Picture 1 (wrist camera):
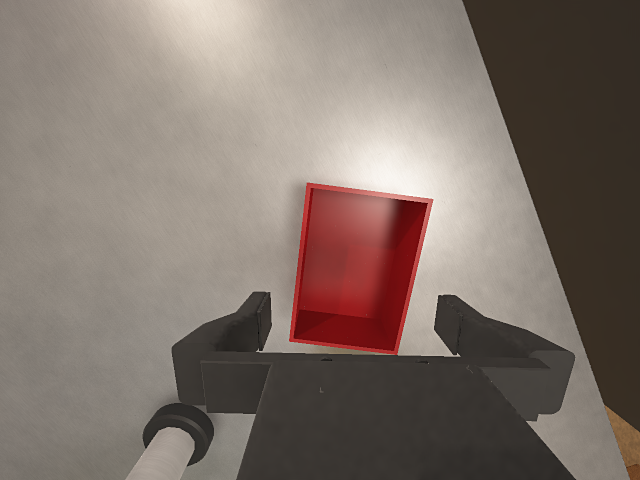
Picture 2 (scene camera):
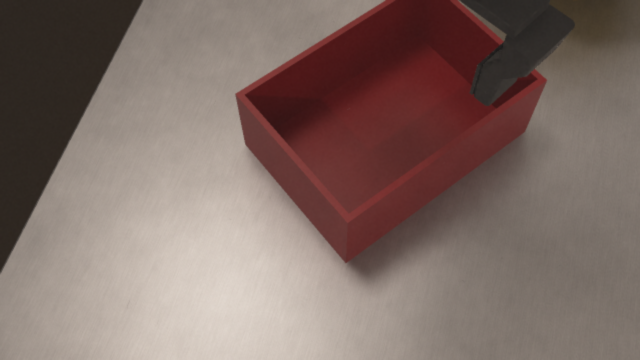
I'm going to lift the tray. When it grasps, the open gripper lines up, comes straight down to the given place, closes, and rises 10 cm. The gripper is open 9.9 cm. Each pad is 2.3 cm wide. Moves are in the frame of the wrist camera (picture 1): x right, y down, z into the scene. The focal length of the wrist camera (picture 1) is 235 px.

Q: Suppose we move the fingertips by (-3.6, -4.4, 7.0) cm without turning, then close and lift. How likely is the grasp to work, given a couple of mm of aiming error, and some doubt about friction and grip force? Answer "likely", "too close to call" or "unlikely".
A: too close to call

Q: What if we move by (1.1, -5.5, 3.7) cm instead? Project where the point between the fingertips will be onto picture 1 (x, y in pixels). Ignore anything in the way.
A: (360, 224)

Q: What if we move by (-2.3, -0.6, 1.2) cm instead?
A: (314, 295)
